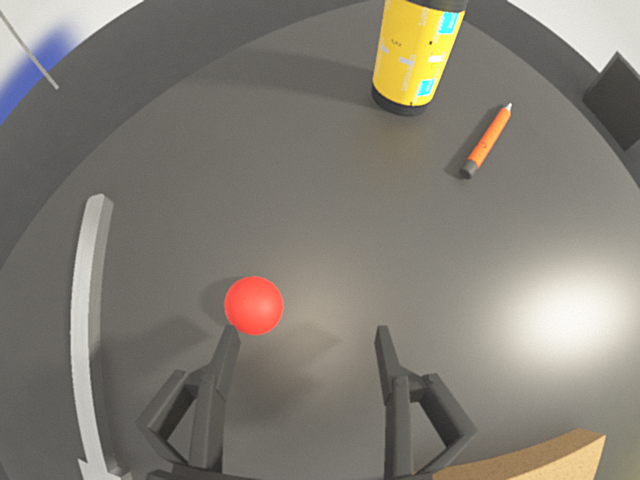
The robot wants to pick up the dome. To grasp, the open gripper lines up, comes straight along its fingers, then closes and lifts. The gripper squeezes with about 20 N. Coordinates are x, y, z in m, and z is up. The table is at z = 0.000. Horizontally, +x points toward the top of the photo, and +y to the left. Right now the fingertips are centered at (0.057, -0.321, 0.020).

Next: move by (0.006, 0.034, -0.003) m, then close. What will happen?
The fingers miss it, and close on air.

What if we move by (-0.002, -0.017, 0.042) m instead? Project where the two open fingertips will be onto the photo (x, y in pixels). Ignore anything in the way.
(245, 342) and (434, 338)

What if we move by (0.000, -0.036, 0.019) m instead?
(298, 338) and (450, 330)
